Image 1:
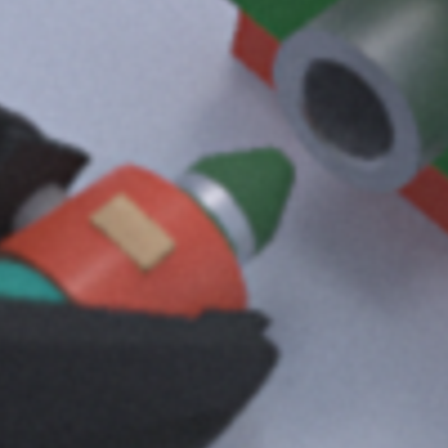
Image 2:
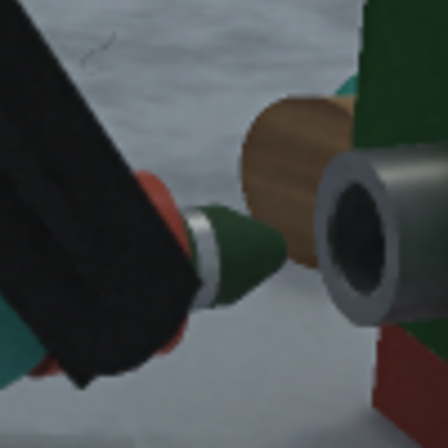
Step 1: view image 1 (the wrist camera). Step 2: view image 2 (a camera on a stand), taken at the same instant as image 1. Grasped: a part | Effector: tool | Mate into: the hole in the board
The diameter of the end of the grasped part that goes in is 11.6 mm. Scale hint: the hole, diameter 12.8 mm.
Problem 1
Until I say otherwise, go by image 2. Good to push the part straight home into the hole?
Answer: Yes. It's lined up and straight, so guide it straight in.
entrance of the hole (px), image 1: [343, 113]
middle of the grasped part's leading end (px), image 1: [280, 164]
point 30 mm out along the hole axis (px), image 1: [146, 272]
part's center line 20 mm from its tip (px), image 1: [145, 273]
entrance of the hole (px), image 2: [355, 239]
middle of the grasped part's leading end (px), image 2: [277, 248]
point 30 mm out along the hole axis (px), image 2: [118, 267]
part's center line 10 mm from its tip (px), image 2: [198, 258]
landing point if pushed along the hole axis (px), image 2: [355, 239]
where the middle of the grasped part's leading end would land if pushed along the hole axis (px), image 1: [343, 113]
